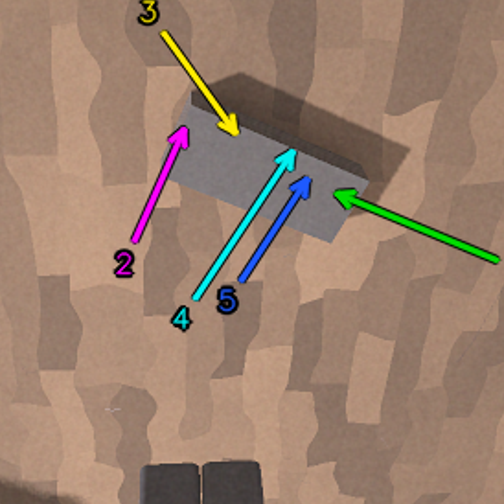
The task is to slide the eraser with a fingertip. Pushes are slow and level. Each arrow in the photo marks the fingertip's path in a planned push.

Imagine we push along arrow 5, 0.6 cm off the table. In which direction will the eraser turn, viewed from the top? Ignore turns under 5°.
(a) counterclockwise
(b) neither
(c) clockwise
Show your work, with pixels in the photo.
The push goes from [241, 279] to [306, 180].
In the photo, it goes mostly up.
The center of mass is at [263, 170].
The push's line passes right of the center of mass.
Pushing up, right of the center of mass, turns it counterclockwise.
Answer: a
